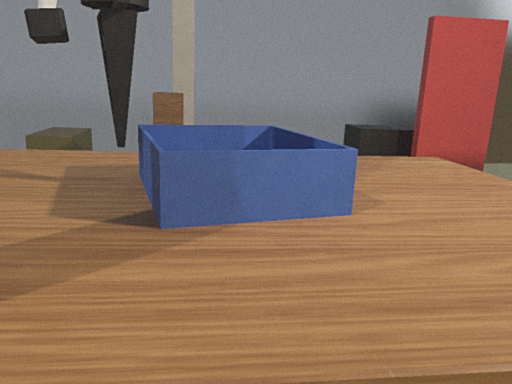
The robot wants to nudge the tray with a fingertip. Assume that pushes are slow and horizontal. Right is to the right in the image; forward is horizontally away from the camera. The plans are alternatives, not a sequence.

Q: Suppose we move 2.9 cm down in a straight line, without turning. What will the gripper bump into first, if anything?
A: Nothing

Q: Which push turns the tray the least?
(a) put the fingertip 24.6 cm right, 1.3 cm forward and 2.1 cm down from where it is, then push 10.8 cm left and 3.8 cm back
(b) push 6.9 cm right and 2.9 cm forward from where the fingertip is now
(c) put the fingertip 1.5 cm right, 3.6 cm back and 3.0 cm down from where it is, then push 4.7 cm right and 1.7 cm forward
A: (c)

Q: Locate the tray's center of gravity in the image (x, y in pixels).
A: [230, 173]

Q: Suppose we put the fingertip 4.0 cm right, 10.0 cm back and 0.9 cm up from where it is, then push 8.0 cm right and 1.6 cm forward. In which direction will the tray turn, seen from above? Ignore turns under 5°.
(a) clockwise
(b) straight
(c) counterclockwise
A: c

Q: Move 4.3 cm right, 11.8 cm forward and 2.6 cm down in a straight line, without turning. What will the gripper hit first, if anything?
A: The tray

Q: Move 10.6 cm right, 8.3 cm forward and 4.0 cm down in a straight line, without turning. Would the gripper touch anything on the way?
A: Yes

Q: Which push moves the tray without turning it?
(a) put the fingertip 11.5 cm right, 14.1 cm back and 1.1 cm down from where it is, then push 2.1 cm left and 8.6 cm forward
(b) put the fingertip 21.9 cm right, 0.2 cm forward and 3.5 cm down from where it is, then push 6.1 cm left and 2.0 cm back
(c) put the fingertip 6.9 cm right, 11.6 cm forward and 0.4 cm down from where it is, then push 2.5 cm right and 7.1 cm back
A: (c)
